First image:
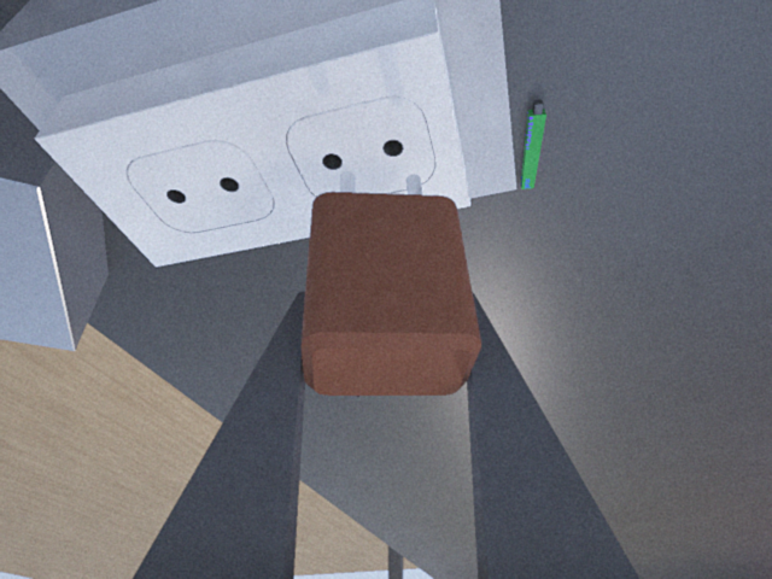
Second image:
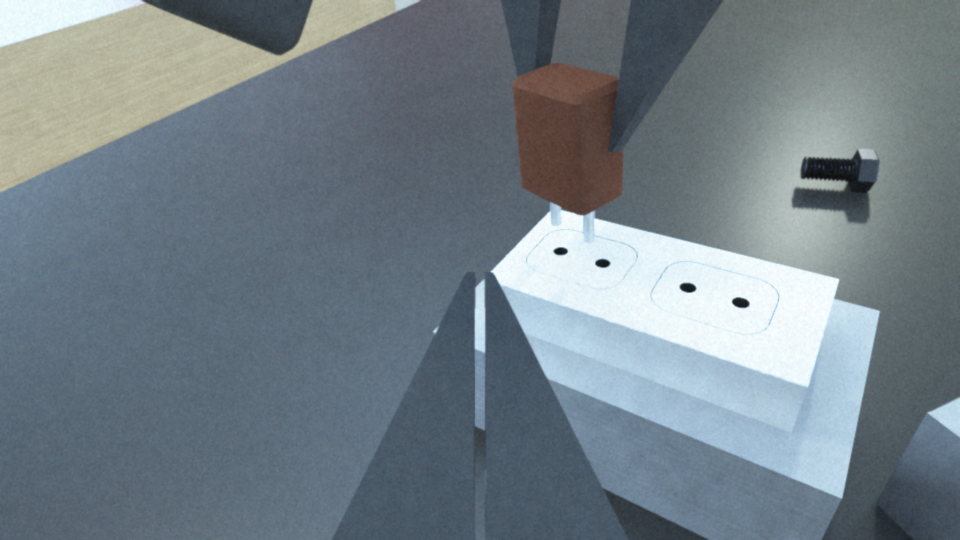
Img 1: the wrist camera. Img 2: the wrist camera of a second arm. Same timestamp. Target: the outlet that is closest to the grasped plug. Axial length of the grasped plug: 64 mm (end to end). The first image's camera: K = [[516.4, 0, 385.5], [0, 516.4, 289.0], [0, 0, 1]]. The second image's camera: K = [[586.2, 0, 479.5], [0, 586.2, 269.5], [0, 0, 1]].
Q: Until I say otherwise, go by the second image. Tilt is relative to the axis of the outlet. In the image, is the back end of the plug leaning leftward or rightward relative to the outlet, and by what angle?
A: Leftward, 2°
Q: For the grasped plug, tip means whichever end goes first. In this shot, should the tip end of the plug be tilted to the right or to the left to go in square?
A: It should be tilted to the left.
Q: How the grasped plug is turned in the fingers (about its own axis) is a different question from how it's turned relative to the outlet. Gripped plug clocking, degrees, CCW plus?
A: -4°
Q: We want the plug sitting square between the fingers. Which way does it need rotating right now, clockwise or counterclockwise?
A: It needs rotating counterclockwise, by 4°.
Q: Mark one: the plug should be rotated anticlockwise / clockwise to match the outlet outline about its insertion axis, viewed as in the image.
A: anticlockwise
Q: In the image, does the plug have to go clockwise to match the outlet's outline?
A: No.
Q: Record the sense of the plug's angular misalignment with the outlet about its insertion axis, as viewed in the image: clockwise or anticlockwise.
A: clockwise
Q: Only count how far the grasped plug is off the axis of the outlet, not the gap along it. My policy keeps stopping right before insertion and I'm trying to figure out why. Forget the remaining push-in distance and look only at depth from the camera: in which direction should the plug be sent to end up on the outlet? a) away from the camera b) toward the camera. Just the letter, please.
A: b
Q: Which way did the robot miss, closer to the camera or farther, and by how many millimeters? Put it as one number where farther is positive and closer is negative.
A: +4.1 mm
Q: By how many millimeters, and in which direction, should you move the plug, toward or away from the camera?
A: 4.1 mm toward the camera
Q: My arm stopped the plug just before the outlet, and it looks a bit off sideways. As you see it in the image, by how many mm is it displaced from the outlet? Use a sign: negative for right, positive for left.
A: +3.7 mm
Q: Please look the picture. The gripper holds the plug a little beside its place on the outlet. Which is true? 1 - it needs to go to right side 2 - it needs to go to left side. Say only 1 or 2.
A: 1
